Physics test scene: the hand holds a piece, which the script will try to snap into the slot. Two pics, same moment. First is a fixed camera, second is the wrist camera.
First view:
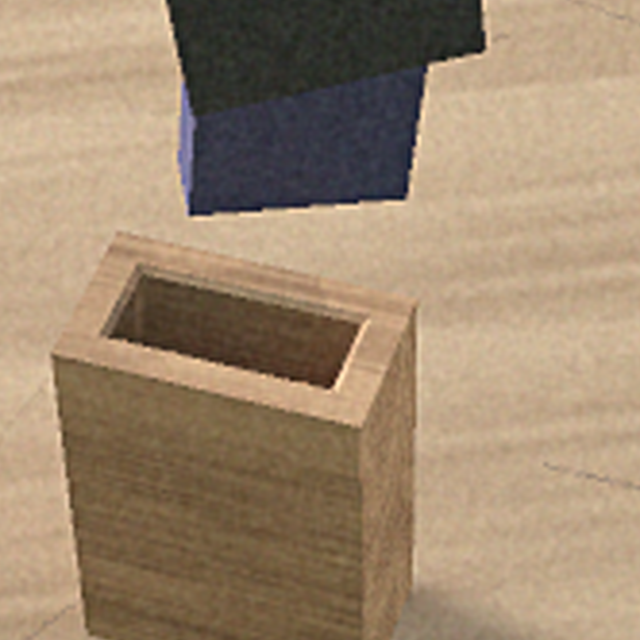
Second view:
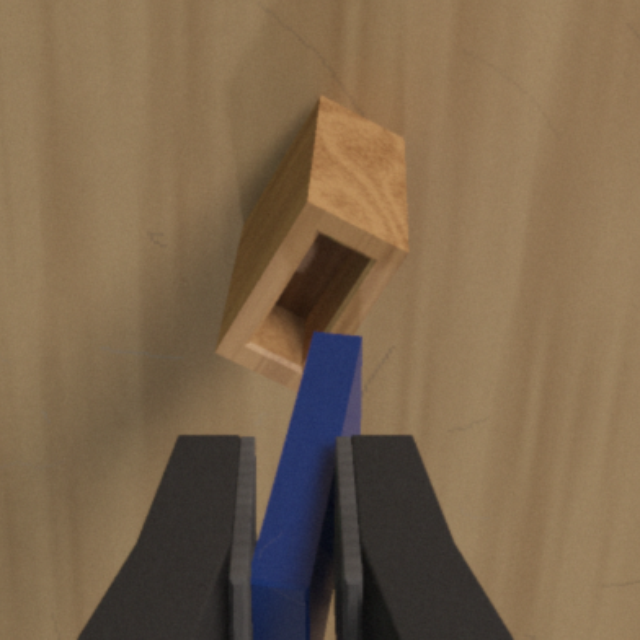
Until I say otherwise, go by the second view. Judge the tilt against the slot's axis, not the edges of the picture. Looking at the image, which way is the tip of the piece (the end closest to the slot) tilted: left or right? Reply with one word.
right
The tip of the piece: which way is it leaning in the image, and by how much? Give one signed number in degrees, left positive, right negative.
-6°
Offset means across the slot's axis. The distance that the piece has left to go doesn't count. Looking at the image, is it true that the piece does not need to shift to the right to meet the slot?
Yes
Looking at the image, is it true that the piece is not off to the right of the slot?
No
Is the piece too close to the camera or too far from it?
Too far
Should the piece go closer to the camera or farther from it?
Closer
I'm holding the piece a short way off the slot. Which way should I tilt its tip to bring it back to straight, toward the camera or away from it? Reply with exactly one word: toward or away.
away
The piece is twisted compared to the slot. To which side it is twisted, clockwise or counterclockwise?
Counterclockwise
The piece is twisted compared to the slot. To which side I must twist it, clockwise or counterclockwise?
Clockwise
